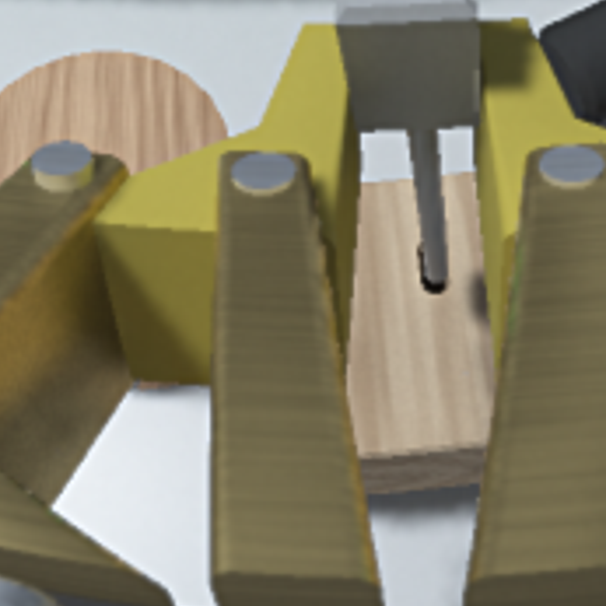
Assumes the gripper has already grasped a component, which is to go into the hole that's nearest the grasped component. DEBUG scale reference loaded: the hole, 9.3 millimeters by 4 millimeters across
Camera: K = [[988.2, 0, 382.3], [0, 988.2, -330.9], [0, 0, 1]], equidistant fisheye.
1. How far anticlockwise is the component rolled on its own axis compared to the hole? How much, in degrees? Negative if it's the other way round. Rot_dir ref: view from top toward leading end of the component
-6

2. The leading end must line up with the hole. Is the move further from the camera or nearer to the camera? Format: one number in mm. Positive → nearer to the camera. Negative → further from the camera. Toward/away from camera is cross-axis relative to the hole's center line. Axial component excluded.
-3.6

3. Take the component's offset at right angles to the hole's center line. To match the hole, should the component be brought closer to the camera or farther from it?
Farther

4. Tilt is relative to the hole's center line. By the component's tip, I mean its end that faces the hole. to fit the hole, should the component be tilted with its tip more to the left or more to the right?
left

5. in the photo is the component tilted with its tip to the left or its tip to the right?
right
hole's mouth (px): (433, 266)
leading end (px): (436, 254)
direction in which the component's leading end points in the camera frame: [0.08, 0.83, 0.54]
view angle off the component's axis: 23°
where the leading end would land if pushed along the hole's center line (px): (436, 288)
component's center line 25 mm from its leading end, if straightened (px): (436, 169)
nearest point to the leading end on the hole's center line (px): (432, 230)
